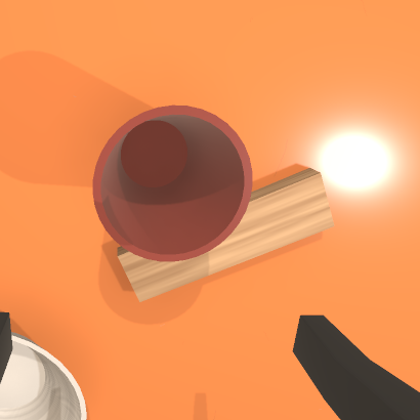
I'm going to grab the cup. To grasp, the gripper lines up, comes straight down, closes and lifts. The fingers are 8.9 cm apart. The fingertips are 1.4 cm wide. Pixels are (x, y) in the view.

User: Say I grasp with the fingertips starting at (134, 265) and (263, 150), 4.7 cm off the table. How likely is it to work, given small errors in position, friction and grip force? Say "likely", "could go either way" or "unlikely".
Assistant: could go either way
